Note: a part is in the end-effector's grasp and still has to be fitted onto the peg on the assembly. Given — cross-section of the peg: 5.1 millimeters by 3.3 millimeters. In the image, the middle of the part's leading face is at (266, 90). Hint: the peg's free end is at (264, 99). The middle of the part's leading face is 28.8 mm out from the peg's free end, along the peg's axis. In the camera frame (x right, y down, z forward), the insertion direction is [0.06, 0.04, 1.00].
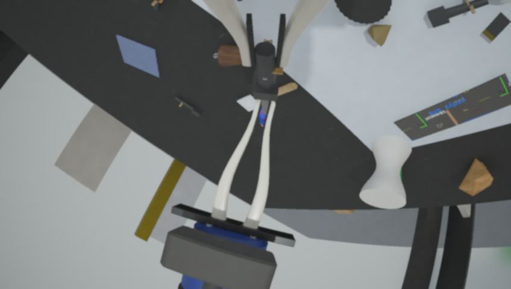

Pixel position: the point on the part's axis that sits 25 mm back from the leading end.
(265, 79)

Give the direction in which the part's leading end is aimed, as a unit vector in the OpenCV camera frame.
[0.06, 0.04, 1.00]

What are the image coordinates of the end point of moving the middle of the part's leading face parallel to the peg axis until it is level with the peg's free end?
(266, 100)

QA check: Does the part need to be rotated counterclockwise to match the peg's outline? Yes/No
No

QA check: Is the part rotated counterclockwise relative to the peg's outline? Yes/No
Yes

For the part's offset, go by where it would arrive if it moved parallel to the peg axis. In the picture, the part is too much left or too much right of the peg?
Too much right

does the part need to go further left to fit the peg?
yes

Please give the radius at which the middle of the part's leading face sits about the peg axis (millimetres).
1.2 mm
